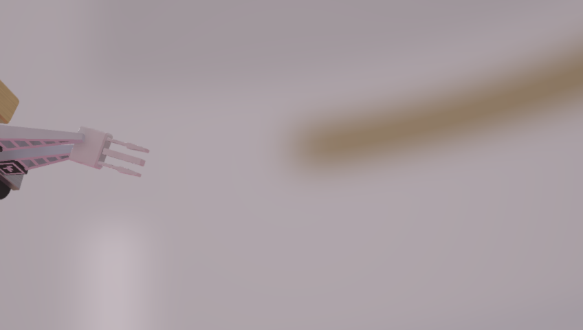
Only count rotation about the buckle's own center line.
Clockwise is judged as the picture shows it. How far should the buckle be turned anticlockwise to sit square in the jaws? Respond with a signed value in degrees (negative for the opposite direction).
-18.4
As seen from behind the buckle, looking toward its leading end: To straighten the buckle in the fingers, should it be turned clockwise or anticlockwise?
Anticlockwise
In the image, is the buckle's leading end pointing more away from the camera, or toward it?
Toward
